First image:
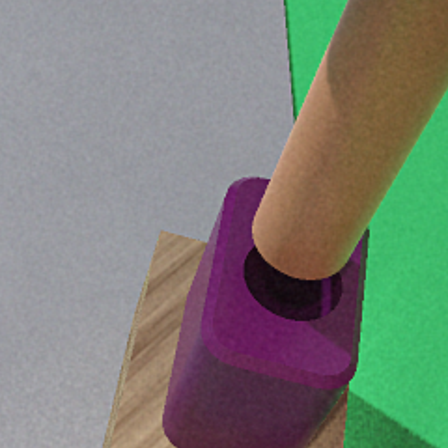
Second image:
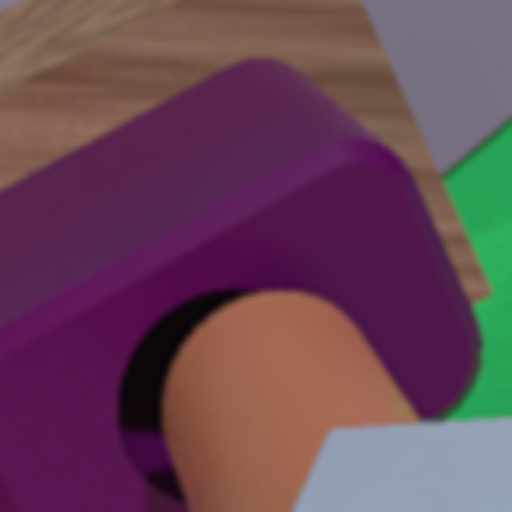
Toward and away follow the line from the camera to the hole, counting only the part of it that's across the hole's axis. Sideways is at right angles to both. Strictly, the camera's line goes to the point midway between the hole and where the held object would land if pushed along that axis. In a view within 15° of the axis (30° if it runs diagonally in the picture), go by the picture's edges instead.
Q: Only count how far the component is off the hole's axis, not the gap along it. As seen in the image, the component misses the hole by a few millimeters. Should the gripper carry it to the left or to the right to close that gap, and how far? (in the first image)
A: To the right, 2 mm
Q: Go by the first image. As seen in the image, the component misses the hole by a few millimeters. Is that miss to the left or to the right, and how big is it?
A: To the left, 2 mm
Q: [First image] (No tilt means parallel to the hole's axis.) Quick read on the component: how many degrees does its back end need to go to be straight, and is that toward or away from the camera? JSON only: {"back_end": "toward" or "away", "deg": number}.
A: {"back_end": "away", "deg": 2}
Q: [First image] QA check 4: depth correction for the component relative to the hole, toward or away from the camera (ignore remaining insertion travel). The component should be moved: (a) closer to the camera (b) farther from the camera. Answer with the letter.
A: a
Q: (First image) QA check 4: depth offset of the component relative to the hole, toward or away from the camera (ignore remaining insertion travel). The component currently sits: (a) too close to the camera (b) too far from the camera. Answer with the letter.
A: b
